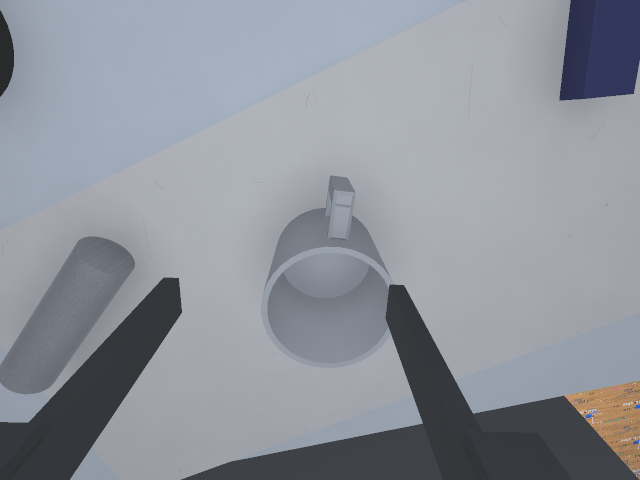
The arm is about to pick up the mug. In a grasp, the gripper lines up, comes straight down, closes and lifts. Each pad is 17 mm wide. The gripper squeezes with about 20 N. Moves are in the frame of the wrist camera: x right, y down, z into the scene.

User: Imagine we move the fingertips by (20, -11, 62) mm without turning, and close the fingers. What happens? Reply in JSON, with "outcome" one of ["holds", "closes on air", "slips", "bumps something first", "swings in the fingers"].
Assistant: {"outcome": "holds"}

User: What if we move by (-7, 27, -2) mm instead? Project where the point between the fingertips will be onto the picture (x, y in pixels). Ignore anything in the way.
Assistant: (269, 360)

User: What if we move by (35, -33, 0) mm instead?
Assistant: (362, 223)
